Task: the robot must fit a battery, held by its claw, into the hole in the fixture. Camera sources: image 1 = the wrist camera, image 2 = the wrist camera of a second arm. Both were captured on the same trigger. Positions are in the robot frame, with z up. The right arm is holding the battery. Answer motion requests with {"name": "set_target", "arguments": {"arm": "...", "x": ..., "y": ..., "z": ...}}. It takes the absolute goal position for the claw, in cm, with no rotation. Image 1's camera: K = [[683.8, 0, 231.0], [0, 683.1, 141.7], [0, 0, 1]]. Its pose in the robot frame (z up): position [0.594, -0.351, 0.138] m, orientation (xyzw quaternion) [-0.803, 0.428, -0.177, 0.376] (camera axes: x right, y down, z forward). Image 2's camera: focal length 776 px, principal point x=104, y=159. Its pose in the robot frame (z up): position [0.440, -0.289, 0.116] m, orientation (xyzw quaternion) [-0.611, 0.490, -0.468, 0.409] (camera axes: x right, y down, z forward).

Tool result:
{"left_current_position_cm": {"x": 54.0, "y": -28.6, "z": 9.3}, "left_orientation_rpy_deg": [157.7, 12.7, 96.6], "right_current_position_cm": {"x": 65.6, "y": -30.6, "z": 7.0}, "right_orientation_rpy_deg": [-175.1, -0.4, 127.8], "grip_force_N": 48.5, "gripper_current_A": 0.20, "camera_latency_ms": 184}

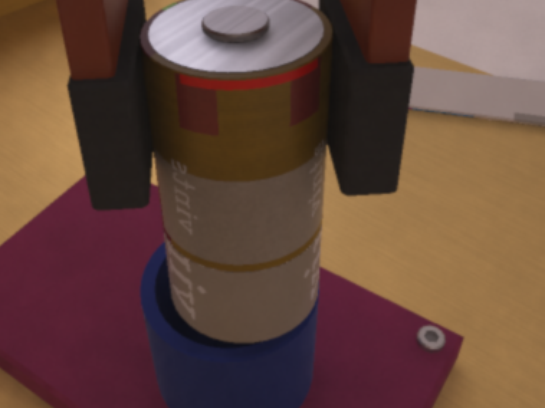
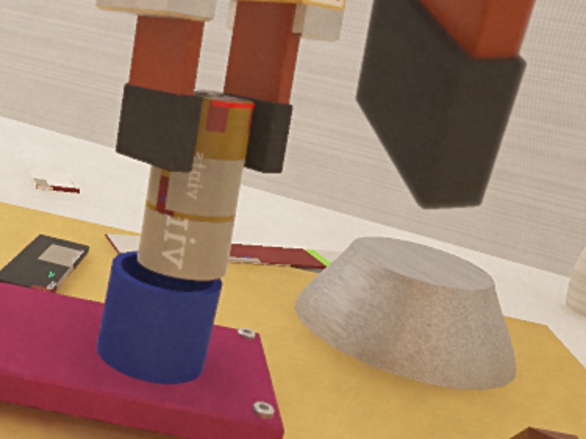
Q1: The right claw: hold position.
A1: {"name": "set_target", "arguments": {"arm": "right", "x": 65.6, "y": -30.6, "z": 7.0}}

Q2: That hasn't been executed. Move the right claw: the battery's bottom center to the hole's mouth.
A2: {"name": "set_target", "arguments": {"arm": "right", "x": 65.6, "y": -30.2, "z": 6.7}}
